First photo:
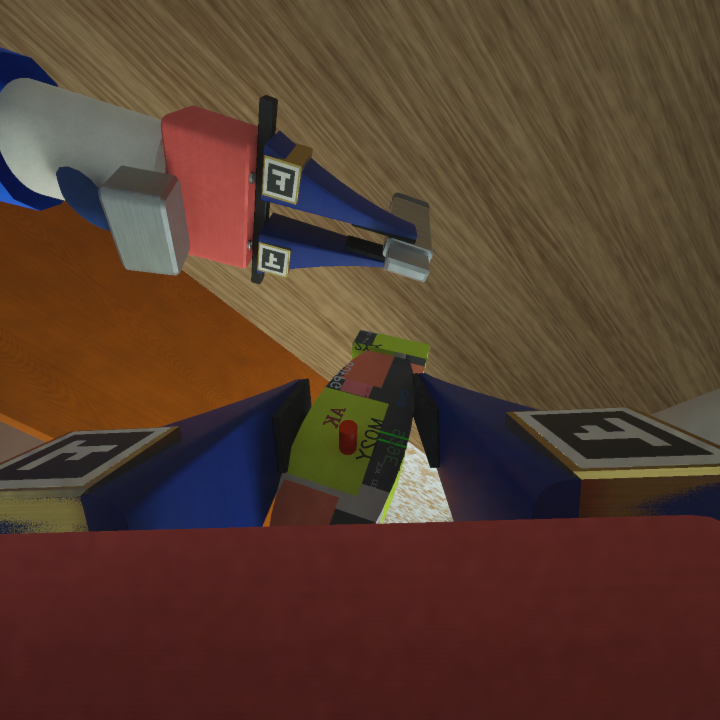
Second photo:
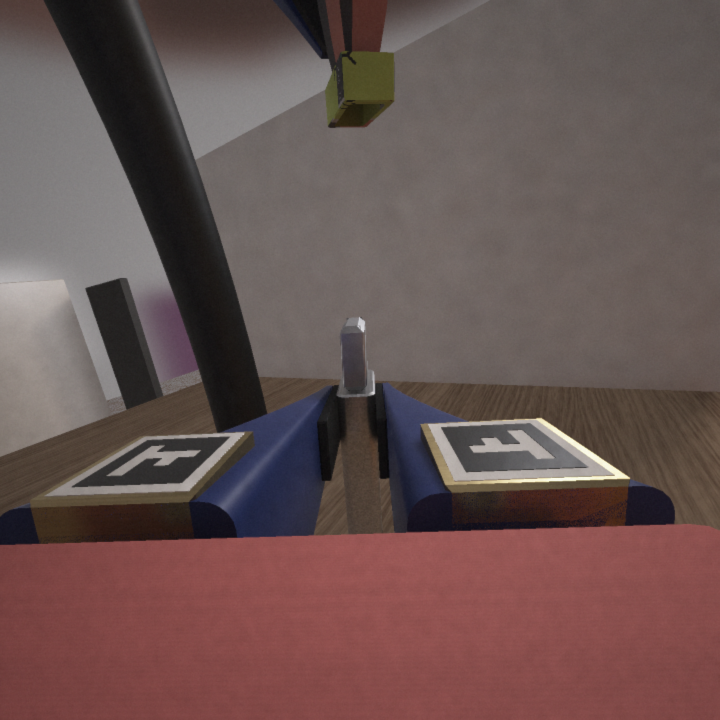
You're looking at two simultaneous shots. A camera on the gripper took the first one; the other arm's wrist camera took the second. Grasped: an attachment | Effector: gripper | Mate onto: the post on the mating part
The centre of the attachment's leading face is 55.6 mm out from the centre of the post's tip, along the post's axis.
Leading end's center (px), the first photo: [392, 348]
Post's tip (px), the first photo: [406, 271]
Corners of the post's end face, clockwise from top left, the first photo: [388, 261], [427, 273], [423, 282], [385, 270]
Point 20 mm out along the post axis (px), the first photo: [405, 292]
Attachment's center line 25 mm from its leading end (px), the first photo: [375, 392]
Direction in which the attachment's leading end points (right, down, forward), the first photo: [0.31, -0.62, 0.72]
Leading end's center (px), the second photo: [357, 116]
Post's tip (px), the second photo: [352, 321]
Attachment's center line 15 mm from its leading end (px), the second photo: [353, 43]
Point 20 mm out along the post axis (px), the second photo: [348, 256]
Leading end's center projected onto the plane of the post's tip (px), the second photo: [368, 321]
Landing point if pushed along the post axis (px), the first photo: [398, 278]
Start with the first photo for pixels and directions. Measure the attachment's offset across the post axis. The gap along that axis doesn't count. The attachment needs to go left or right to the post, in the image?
Right
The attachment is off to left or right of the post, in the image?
Left
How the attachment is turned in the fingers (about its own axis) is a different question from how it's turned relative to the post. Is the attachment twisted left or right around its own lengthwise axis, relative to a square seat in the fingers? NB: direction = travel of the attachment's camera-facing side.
Right
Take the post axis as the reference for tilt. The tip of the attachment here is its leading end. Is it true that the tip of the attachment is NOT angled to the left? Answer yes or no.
yes
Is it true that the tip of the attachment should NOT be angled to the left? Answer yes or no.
no
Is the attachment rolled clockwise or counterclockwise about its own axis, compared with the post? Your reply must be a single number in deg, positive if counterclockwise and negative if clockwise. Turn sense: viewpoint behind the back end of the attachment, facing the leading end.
14
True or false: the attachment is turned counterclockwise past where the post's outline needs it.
True
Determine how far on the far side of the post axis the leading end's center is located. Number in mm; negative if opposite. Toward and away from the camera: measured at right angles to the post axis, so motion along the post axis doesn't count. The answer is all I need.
4.1
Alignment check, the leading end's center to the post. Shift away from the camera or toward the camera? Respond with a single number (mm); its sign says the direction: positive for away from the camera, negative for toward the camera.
-4.1
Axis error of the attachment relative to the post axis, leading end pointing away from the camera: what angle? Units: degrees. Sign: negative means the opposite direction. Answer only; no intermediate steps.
3
